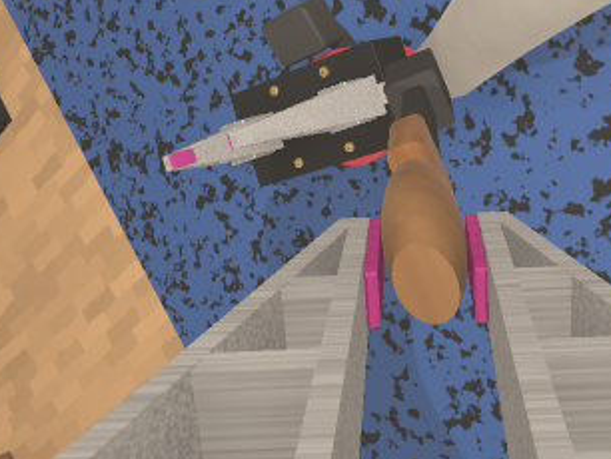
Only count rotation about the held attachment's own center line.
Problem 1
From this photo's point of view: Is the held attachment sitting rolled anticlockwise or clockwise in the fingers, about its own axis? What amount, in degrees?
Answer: anticlockwise, 20°
